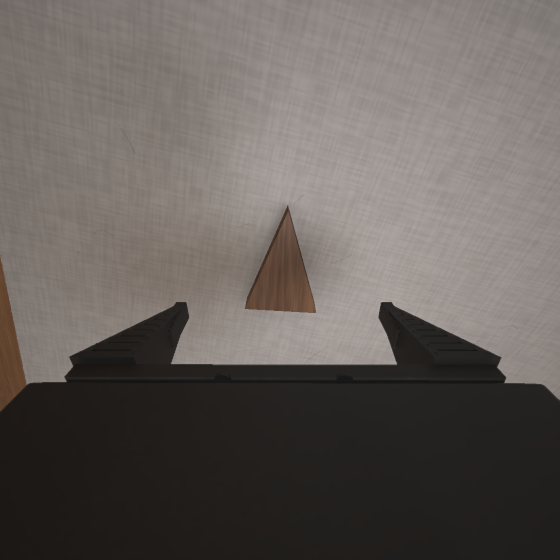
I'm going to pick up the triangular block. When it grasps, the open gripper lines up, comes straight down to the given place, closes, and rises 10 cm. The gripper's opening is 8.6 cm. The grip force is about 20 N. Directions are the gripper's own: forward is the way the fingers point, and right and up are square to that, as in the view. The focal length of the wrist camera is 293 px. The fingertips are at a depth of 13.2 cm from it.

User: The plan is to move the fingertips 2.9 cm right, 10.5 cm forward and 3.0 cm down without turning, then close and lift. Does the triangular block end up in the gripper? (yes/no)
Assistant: no

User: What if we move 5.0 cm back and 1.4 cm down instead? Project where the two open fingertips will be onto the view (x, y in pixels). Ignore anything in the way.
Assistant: (150, 430) and (417, 431)

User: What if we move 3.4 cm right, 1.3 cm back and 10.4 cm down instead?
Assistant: (267, 474) and (417, 475)

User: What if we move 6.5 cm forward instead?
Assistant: (216, 254) and (349, 254)

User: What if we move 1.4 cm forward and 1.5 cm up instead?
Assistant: (191, 266) and (375, 265)
